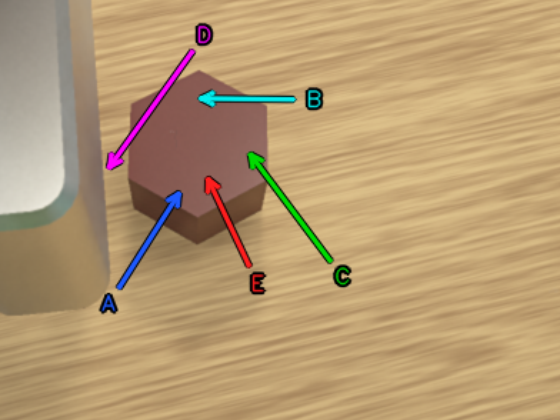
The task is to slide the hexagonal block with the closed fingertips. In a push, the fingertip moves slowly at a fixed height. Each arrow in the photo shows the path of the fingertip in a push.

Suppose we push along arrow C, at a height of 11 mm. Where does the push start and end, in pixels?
From (330, 260) to (250, 154)

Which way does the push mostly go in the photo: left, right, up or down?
up

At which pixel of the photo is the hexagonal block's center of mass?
(198, 158)

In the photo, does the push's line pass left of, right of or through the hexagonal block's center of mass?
Right of it

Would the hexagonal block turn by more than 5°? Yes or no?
Yes
